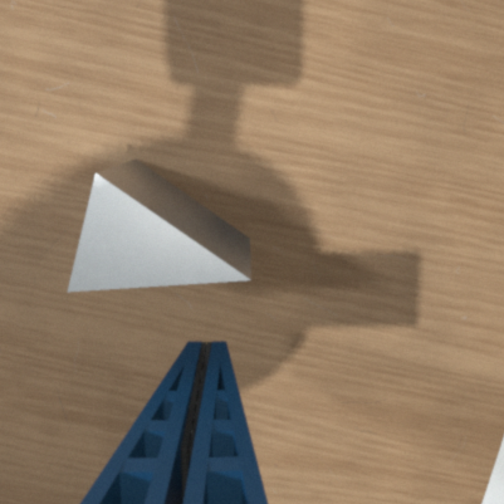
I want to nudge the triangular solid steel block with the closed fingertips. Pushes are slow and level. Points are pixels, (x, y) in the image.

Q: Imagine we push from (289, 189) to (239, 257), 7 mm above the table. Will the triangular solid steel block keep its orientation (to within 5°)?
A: No

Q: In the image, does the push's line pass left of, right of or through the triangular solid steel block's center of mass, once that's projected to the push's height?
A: Right of it

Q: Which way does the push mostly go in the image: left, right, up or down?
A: down
